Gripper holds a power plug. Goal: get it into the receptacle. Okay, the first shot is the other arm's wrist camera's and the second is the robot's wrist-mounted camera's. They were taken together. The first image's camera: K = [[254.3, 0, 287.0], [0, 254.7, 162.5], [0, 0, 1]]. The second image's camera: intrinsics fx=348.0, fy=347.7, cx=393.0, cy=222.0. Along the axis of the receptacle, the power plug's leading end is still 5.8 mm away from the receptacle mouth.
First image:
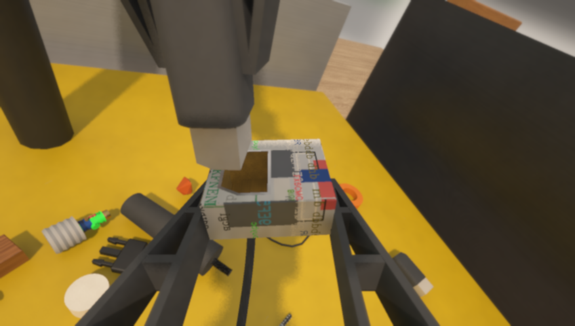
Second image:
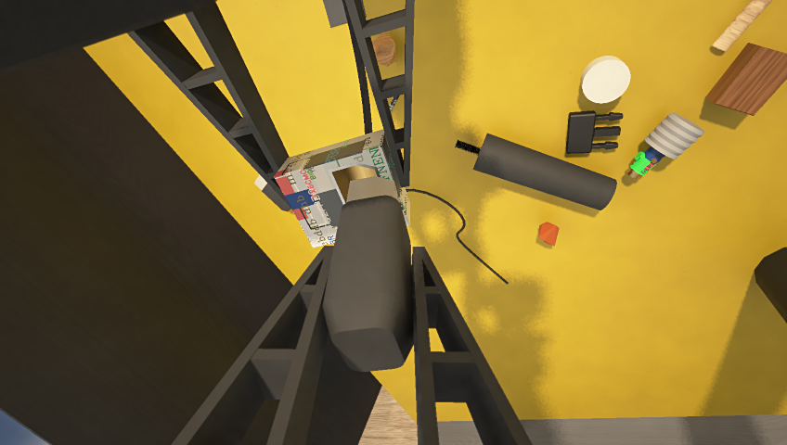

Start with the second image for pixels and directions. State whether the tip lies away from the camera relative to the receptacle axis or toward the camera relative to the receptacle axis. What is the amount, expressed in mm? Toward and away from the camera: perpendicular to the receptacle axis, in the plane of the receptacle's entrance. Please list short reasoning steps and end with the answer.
The second image: tip at (378, 201), receptacle at (362, 192)
The first image: tip at (225, 153), receptacle at (246, 170)
Let g be the gap along the axis, d the offset away from the second image's camera, and s the offset to the right in the second image
s ≈ 6.0 mm
In the second image it looks 1.4 mm out along the axis: 0.5 g + 0.87 d - 0.04 s = 1.4
In the first image it looks 6.1 mm out along the axis: 0.77 g + 0.5 d + 0.39 s = 6.1
Solving: g = 5.8 mm, d = -1.5 mm
=> 1.5 mm toward
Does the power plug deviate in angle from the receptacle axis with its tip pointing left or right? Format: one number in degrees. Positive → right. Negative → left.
-3
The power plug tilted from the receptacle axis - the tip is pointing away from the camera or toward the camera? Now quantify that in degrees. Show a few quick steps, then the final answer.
If it were straight, the power plug would be seen about 31° from end-on
It's seen about 38° from end-on
Its rear end leans 38 - 31 = 7° away from the camera, so its tip points toward the camera
=> 7° toward
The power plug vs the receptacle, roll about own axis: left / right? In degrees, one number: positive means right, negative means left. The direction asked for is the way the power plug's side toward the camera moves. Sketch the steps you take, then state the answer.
Across its tip, its midline runs from (359, 204) to (398, 197)
Matched to the receptacle, that would run from (359, 206) to (398, 196)
So it's rolled about 5° right
=> 5
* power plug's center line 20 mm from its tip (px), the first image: (216, 88)
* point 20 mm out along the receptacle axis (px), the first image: (238, 114)
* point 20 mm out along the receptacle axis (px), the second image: (354, 225)
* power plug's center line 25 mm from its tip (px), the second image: (375, 257)
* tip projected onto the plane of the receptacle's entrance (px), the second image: (380, 192)
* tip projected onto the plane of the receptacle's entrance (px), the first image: (228, 167)
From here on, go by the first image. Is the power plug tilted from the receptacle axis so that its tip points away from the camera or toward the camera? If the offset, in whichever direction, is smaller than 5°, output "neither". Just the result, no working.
toward
